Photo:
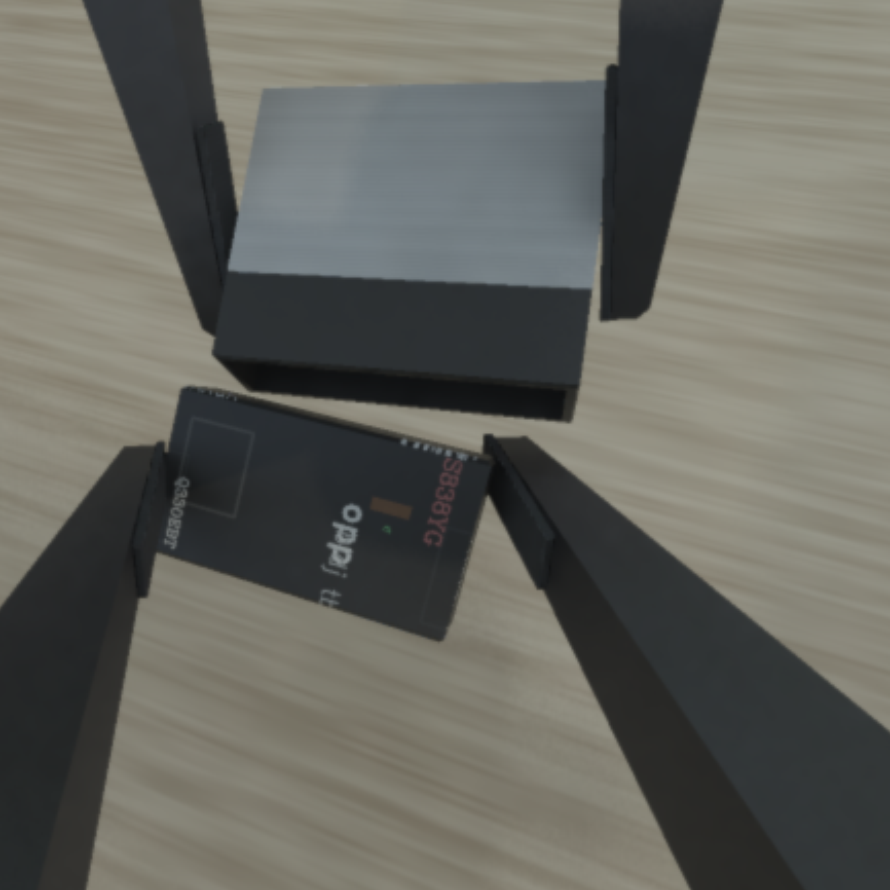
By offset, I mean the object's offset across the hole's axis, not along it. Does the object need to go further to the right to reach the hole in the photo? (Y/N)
Y
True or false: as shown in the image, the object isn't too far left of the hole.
False
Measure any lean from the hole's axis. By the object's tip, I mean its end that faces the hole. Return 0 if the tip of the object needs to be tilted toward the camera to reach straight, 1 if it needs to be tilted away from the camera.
1
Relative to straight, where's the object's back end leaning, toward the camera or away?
It's leaning away from the camera.
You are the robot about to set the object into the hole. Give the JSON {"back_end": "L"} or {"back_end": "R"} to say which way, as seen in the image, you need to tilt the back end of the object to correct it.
{"back_end": "R"}
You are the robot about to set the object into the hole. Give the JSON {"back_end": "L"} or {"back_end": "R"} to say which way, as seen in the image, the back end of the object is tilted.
{"back_end": "L"}
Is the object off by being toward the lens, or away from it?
Away from the lens, 3.7 mm.
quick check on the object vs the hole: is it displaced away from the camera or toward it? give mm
away from the camera, 3.7 mm
